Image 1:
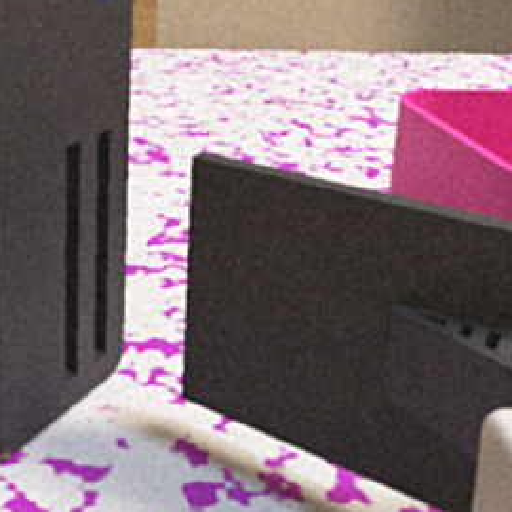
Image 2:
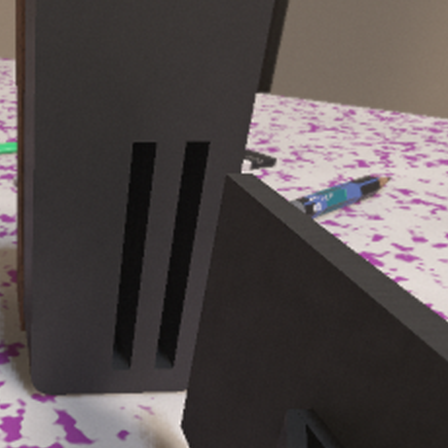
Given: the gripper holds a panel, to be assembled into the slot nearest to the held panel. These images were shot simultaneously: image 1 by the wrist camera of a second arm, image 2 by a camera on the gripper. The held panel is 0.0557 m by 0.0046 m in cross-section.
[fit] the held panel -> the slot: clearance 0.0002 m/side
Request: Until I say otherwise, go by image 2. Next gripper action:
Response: It's lined up and straight, so push it straight in.
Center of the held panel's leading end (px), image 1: (190, 277)
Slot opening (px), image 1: (102, 249)
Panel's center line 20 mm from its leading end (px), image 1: (277, 306)
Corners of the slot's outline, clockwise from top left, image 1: (97, 134), (111, 129), (106, 353), (93, 363)
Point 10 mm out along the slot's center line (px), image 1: (138, 261)
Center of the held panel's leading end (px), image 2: (211, 315)
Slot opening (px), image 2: (179, 267)
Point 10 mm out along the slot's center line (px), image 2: (191, 286)
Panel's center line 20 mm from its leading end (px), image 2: (248, 371)
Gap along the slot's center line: 23.2 mm
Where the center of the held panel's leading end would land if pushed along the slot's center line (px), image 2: (179, 266)
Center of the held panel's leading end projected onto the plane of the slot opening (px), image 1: (102, 248)
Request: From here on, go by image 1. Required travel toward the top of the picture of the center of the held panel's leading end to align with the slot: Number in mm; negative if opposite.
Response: -0.1
